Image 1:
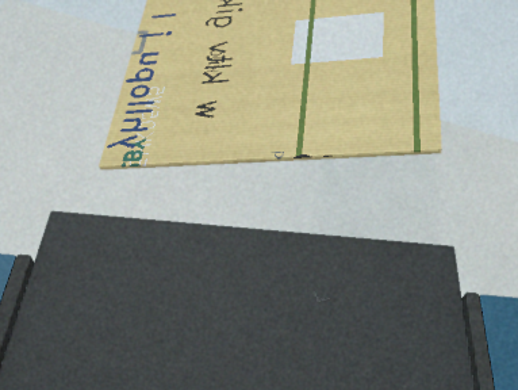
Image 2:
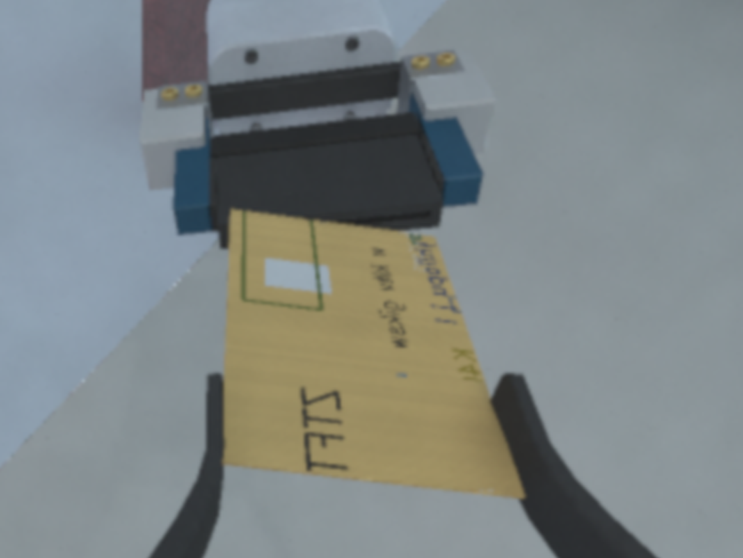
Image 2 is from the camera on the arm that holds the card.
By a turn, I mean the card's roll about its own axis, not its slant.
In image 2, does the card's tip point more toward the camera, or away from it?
Away
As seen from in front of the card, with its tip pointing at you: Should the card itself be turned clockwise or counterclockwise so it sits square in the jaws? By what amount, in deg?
Clockwise, 7°
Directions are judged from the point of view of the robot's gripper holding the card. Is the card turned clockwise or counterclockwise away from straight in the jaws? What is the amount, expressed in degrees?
Clockwise, 7°
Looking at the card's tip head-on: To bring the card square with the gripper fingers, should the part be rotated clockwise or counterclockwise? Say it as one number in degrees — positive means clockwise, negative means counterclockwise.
7
